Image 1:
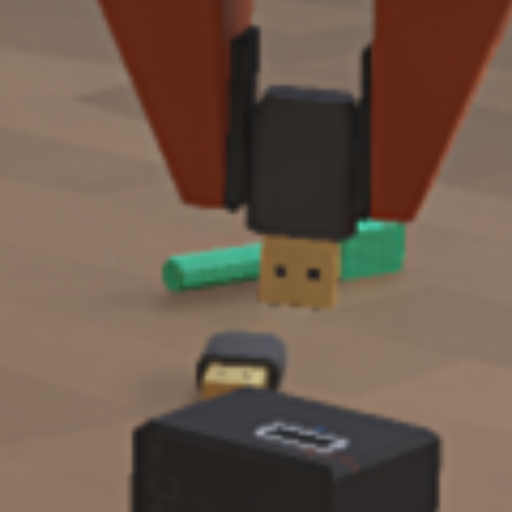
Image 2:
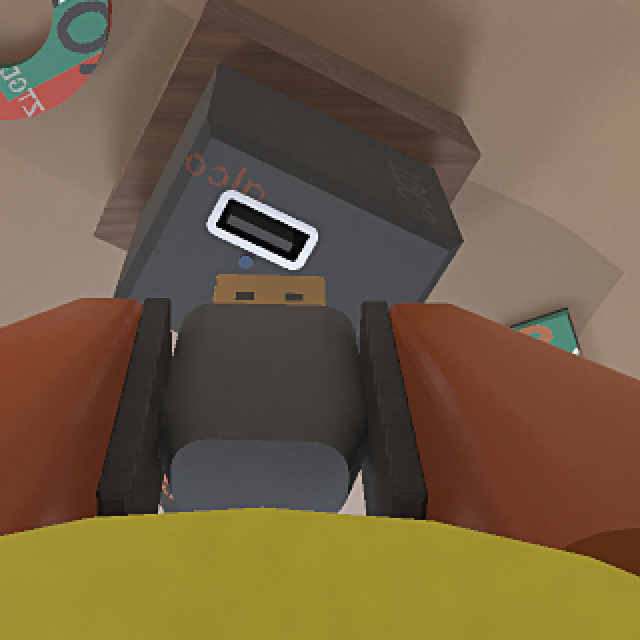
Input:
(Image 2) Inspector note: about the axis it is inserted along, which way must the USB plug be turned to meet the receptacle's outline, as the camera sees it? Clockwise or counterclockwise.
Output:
clockwise

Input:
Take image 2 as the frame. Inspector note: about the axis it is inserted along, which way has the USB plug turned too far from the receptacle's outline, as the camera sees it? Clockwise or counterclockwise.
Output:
counterclockwise

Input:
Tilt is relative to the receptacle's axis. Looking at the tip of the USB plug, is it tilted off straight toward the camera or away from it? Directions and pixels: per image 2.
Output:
Away

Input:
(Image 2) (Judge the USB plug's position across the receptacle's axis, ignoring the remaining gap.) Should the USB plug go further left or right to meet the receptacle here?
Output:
left

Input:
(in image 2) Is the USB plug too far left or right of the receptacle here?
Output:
right

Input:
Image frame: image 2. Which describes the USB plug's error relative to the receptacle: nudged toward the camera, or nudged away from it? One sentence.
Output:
It's nudged toward the camera.
